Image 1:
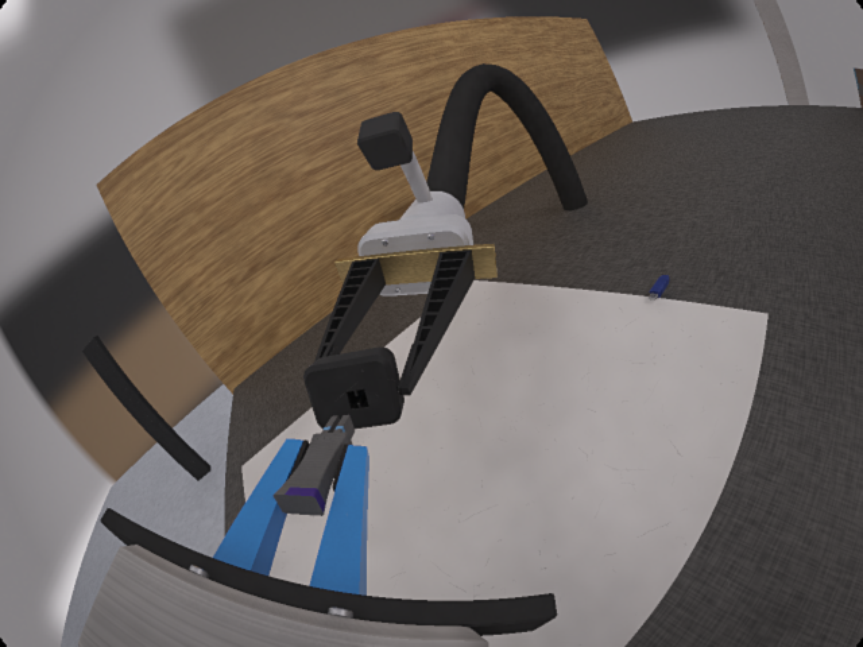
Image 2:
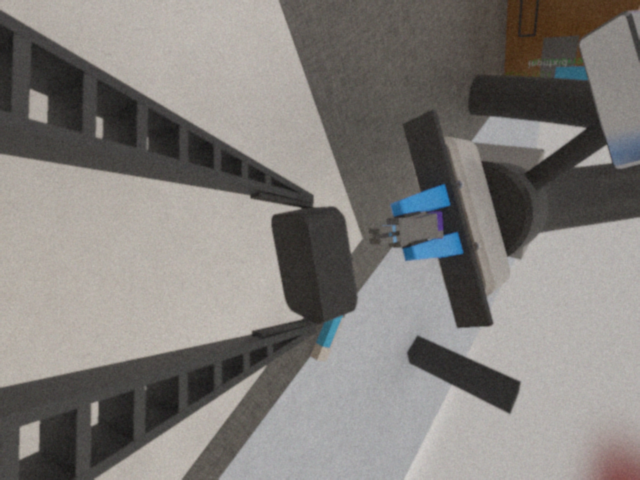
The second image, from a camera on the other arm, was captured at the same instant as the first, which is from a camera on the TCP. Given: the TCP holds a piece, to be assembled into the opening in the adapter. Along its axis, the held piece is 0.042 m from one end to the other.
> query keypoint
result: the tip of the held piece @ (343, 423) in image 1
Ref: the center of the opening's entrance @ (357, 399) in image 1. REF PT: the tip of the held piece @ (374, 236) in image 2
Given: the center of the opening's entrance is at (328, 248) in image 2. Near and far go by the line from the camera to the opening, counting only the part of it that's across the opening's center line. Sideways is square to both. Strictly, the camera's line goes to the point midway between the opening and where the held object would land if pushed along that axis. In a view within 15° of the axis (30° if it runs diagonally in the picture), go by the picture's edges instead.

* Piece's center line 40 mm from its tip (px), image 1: (300, 500)
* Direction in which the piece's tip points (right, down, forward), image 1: [0.08, -0.27, 0.96]
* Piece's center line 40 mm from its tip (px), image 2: (433, 225)
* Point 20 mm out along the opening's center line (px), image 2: (368, 237)
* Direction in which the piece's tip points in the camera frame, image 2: [-0.81, 0.14, -0.57]
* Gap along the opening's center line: 23.0 mm
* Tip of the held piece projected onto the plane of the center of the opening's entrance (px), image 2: (328, 248)
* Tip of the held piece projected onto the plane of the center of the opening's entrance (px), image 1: (357, 399)

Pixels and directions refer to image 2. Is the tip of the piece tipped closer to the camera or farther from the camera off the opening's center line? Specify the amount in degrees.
Closer, 7 deg

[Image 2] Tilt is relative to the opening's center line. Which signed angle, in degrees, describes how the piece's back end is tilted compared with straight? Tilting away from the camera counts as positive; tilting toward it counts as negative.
+7°

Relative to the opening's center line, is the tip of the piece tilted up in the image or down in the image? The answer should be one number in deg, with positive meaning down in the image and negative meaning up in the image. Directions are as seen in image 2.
-4

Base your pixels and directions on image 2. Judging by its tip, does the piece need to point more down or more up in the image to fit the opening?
down
